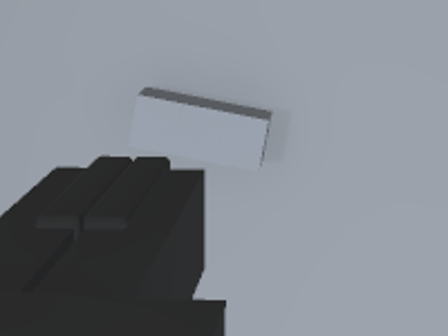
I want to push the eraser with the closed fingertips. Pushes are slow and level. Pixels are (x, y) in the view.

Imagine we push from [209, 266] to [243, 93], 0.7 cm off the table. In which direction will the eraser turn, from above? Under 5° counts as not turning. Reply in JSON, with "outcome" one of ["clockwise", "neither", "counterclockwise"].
{"outcome": "counterclockwise"}
